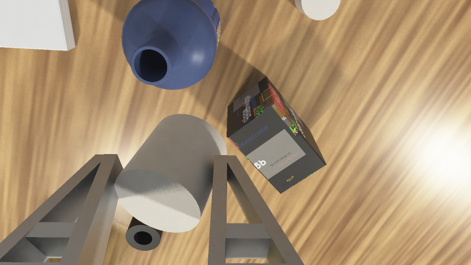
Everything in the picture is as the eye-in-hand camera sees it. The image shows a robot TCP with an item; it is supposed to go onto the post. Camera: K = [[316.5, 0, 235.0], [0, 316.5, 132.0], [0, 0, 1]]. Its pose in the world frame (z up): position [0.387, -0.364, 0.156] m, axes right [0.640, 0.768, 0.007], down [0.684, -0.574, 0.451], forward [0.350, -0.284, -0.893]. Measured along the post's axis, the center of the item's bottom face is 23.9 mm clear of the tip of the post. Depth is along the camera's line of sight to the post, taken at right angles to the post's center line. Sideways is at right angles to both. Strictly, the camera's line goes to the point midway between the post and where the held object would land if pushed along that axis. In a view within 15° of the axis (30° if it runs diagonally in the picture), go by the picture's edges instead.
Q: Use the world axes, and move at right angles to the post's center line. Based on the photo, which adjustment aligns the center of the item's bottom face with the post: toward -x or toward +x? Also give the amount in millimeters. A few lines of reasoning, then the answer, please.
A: Move to the right ≈ -16.4 mm, along [0.94, 0.35, 0.00]
Move away from the viewer ≈ -2.9 mm, along [0.35, -0.94, 0.00]
x: -16.4 × 0.94 + -2.9 × 0.35 = -16.4 mm
So: 16.4 mm -x
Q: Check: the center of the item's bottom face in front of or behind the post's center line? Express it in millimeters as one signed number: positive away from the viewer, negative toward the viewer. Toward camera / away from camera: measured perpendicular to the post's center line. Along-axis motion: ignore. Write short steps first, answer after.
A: Leading end at x=190, y=144, post at x=150, y=66
Gap along the axis ≈ 23.9 mm
Pushed straight on, it lands at x=201, y=103
Its miss has a component of 10.1 px away from the viewer
Scale that way ≈ 3.43 px/mm
Offset = 10.1 / 3.43 = 2.9 mm
So: 2.9
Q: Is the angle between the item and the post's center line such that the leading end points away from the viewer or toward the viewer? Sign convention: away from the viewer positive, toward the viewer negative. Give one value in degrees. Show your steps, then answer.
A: If it were straight, the item would be seen about 30° from end-on
It's seen about 46° from end-on
Its back end leans 46 - 30 = 16° away from the viewer, so its leading end points toward the viewer
So: -16
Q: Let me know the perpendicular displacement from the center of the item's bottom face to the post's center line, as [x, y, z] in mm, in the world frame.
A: [-16.4, -3.1, 0.0]
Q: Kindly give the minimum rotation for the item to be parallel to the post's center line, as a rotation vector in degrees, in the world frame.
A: [-19, 1, 0]
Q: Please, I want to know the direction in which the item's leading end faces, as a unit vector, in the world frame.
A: [0.03, 0.32, -0.95]
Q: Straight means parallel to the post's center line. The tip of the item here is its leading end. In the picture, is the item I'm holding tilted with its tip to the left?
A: No
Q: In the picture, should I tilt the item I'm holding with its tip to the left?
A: Yes
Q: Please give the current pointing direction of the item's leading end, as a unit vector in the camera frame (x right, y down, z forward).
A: [0.26, -0.59, 0.76]
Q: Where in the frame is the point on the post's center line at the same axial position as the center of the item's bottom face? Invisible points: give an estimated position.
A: x=122, y=97
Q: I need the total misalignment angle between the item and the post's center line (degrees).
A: 19
